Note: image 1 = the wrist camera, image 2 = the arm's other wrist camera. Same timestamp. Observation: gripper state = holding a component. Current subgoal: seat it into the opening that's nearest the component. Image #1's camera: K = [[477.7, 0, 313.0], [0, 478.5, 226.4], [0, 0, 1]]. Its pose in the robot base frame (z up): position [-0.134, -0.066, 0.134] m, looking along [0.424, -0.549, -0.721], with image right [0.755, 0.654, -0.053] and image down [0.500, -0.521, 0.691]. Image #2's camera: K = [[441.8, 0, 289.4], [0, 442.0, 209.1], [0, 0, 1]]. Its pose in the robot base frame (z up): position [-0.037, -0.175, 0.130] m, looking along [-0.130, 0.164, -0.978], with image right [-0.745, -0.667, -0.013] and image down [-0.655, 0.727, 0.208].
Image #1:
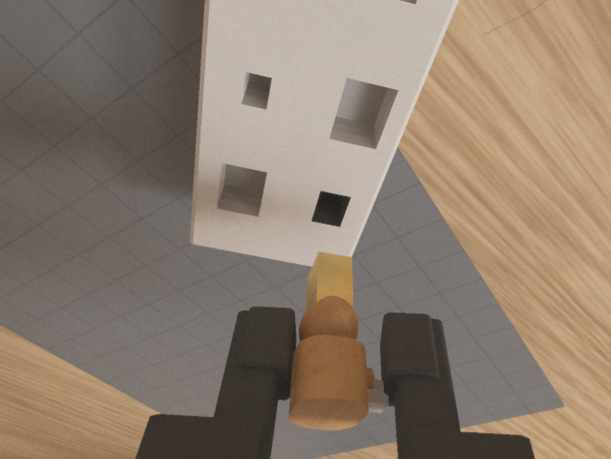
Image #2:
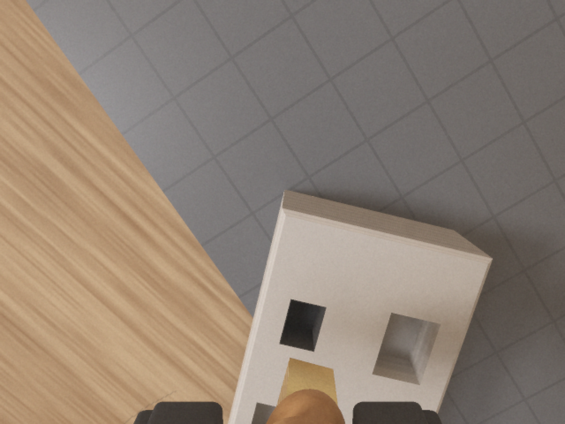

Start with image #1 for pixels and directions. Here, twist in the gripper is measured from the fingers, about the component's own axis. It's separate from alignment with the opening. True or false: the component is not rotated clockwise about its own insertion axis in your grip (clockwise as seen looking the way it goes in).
False
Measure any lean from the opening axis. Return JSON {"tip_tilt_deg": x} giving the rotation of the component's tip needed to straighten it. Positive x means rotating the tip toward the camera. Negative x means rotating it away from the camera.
{"tip_tilt_deg": -5.6}
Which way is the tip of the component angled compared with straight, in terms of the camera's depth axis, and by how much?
Toward the camera, 5.6°
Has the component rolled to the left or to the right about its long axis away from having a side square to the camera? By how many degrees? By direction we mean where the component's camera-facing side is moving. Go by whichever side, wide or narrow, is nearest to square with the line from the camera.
14.4° right
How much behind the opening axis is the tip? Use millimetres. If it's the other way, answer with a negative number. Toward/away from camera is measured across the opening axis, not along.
-2
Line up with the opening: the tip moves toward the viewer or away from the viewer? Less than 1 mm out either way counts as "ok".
away
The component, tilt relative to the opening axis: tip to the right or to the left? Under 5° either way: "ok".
ok
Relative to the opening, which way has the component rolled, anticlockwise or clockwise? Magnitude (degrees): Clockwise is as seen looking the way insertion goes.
0.8° clockwise
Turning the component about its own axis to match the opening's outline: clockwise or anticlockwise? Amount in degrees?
0.8° anticlockwise
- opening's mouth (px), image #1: [330, 209]
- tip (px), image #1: [328, 267]
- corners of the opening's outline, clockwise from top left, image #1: [320, 190], [351, 197], [340, 227], [311, 221]
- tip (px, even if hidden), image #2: [303, 390]
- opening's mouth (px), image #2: [302, 325]
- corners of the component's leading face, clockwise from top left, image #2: [290, 357], [331, 368], [316, 421], [275, 411]
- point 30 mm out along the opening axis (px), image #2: [305, 402]
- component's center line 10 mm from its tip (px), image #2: [303, 419]
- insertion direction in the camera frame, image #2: [0.01, -0.21, 0.98]
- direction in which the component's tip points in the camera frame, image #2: [0.04, -0.11, 0.99]
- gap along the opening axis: 24 mm
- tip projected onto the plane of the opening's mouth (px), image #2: [301, 331]
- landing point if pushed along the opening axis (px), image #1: [331, 205]
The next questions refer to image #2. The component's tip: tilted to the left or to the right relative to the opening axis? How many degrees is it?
1.2° right
